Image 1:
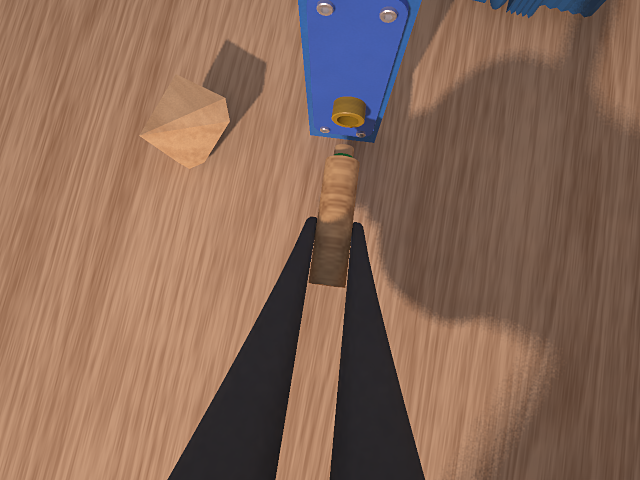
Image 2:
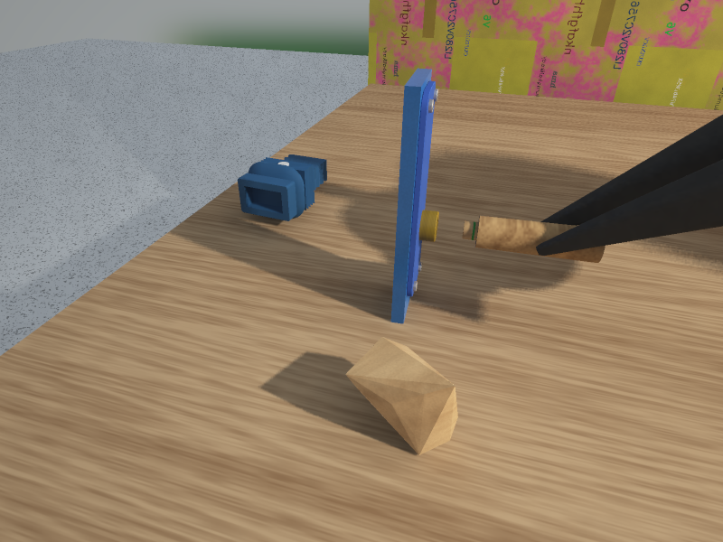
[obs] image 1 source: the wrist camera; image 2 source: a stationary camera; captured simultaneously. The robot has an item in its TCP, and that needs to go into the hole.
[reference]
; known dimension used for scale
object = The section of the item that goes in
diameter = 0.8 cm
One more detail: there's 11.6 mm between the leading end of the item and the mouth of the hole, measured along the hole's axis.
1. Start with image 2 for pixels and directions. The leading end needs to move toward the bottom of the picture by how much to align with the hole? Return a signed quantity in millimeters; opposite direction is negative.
0.0

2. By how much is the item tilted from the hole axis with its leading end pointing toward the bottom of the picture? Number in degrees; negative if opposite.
0

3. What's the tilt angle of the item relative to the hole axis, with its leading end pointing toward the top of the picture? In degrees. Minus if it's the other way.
0
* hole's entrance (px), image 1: (347, 120)
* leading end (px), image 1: (344, 147)
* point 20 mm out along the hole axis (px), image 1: (341, 167)
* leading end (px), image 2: (463, 229)
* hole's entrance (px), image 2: (437, 226)
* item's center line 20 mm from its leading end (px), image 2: (509, 235)
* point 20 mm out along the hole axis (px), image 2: (482, 232)
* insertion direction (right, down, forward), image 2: [-0.97, -0.13, 0.19]
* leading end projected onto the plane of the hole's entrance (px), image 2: (437, 226)
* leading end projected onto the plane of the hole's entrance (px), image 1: (347, 120)

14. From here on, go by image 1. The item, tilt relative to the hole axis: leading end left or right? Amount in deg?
0°

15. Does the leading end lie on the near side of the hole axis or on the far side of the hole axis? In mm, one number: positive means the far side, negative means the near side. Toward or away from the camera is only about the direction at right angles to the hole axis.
0.0
